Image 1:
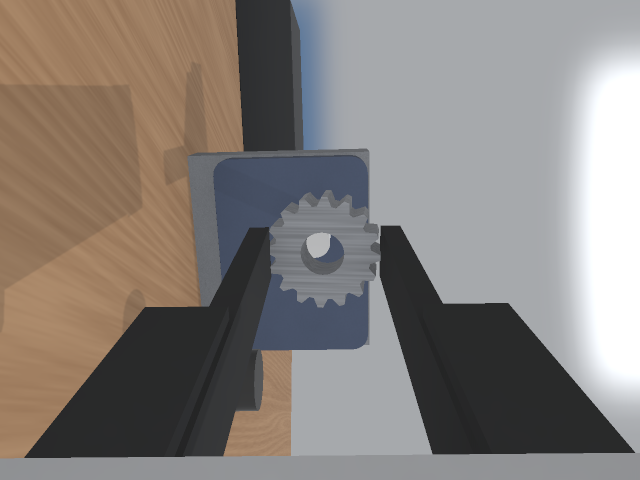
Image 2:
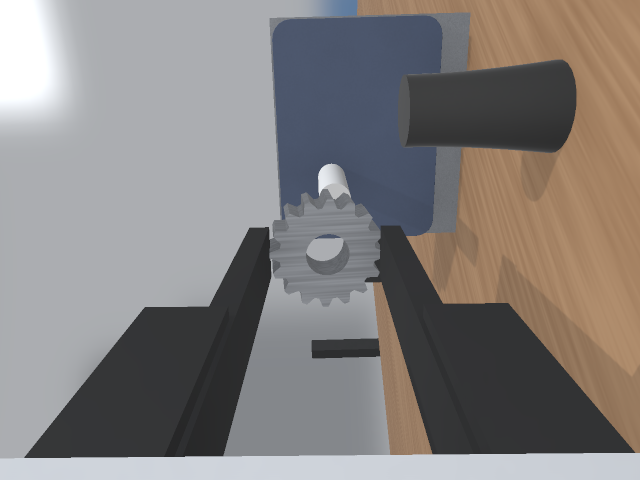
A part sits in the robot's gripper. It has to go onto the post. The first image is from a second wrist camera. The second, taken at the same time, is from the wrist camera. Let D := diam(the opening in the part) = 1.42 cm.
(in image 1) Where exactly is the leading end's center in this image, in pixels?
[326, 243]
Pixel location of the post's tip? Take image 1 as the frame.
[314, 242]
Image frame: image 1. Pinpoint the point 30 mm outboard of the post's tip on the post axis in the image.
[311, 265]
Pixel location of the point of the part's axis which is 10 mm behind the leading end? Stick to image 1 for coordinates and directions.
[323, 251]
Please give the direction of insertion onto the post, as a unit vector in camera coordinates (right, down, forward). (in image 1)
[0.02, -0.26, 0.97]
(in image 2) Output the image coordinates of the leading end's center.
[323, 241]
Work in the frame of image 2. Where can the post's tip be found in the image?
[334, 198]
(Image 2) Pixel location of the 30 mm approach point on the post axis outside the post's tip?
[338, 221]
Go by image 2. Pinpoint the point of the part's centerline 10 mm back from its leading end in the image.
[326, 252]
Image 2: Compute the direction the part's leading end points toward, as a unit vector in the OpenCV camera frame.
[-0.11, -0.33, 0.94]
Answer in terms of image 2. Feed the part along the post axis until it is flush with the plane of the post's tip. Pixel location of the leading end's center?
[321, 217]
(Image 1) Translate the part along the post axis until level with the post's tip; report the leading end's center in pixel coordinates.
[327, 224]
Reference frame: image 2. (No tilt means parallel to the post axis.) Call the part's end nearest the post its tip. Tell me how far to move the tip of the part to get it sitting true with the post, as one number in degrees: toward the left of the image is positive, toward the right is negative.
-6°
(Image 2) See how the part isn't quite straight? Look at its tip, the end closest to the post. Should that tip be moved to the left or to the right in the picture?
Right
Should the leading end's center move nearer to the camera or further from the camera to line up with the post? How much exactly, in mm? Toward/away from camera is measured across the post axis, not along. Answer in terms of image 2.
7.2 mm nearer
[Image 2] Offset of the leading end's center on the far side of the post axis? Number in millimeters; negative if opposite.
7.2
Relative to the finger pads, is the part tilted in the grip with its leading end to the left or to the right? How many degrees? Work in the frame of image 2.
7° left
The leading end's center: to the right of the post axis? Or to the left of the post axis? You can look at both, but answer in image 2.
left
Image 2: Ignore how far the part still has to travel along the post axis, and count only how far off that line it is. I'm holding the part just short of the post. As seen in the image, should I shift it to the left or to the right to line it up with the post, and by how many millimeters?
To the right, 5.9 mm
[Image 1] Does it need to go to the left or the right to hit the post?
left
